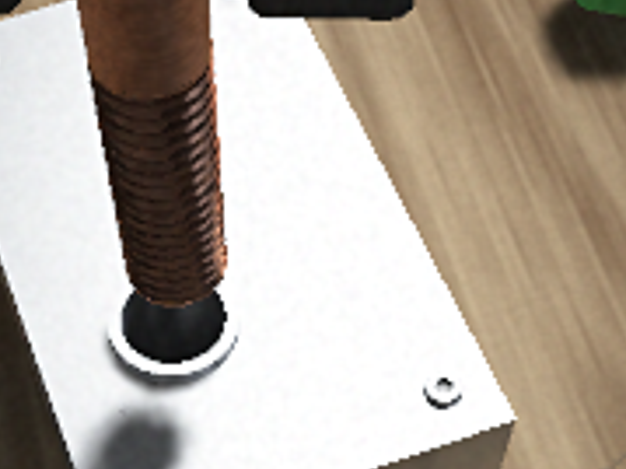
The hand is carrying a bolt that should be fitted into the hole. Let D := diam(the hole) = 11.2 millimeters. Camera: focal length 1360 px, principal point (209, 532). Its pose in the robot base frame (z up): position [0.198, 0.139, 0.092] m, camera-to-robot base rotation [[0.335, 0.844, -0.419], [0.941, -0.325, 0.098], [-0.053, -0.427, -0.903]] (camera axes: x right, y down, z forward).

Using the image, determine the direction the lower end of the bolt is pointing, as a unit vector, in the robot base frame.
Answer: [0.00, 0.00, -1.00]
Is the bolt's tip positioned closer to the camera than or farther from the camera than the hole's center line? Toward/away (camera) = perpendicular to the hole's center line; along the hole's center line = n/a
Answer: Closer
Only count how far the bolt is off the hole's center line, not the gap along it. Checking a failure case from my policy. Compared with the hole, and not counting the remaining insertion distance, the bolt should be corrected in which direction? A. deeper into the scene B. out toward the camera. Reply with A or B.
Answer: A
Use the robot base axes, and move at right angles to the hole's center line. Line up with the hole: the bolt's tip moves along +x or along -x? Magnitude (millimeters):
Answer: -x, 3.4 mm
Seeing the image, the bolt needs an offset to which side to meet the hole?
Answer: The left
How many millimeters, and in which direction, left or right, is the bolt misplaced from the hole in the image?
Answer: 1.0 mm, right
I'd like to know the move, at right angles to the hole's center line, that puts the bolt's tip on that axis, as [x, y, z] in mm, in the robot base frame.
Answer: [-3.4, -0.2, 0.0]
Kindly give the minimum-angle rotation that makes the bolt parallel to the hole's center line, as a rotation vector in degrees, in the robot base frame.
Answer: [0, 0, 0]
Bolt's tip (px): (176, 265)
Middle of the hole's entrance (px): (173, 318)
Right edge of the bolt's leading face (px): (226, 259)
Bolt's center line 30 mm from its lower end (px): (146, 23)
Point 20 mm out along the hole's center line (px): (156, 193)
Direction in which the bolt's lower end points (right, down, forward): [0.05, 0.43, 0.90]
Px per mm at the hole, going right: 9.6
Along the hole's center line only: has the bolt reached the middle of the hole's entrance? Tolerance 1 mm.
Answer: No
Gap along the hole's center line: 13.3 mm
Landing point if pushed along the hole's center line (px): (186, 343)
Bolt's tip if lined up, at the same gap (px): (162, 239)
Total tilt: 0°
